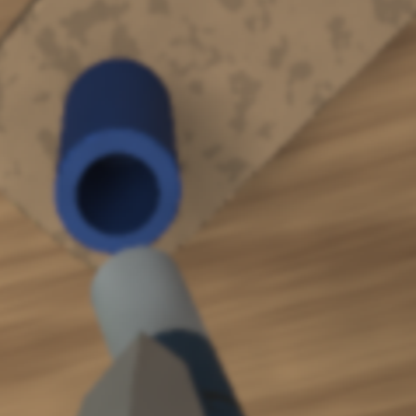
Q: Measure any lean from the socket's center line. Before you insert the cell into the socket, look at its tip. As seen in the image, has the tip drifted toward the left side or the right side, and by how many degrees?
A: The left side, 12 degrees
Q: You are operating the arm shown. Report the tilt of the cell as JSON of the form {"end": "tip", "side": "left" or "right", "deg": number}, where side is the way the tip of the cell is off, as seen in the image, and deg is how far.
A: {"end": "tip", "side": "left", "deg": 12}
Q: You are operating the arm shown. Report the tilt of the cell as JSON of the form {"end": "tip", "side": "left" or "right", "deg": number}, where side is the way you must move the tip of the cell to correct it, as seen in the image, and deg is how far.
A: {"end": "tip", "side": "right", "deg": 12}
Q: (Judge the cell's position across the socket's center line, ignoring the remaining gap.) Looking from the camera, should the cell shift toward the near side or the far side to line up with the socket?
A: Near side
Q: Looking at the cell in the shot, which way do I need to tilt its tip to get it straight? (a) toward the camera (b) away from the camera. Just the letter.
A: b
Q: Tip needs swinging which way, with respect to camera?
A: Away from the camera.
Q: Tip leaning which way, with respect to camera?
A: Toward the camera.
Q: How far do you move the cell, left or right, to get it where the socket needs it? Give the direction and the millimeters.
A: 1.9 mm left
